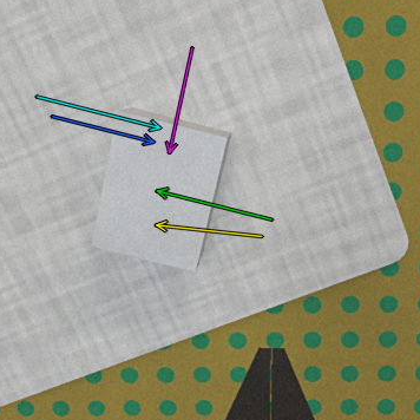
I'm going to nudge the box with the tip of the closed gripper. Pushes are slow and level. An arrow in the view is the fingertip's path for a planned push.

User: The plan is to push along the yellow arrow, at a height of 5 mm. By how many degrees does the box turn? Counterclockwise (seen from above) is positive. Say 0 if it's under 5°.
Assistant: -37

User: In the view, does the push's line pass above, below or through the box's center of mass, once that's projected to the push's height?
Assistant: Below it

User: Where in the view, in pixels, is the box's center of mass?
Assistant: [163, 188]

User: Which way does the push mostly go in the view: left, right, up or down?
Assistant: left
